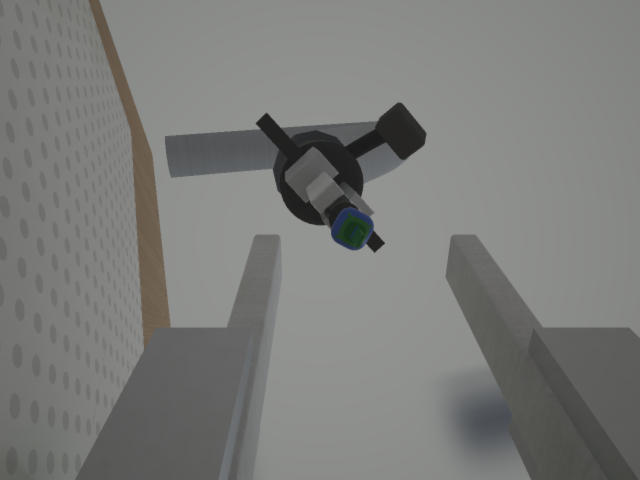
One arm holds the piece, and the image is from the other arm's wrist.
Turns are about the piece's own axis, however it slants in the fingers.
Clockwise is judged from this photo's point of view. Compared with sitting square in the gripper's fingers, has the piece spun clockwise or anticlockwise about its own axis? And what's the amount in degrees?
19 degrees anticlockwise
